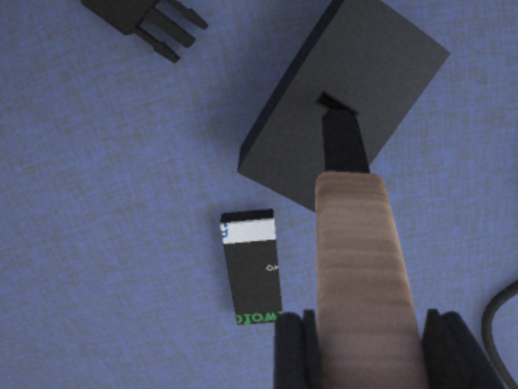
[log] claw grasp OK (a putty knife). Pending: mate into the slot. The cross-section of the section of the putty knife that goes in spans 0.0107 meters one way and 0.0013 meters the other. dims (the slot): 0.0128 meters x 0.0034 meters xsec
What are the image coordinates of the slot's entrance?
[337, 107]
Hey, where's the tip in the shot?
[337, 110]
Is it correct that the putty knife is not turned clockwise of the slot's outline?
Yes
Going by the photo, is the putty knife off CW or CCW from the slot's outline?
It's off 31° CCW.
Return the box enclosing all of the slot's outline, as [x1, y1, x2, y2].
[317, 93, 356, 121]
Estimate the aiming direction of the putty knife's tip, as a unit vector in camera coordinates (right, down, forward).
[0.06, -0.72, 0.69]
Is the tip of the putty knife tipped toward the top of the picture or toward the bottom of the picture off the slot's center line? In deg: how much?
up, 9°
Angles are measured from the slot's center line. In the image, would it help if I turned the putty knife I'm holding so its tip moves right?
No
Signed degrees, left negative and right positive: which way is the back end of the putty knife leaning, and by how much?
-6°
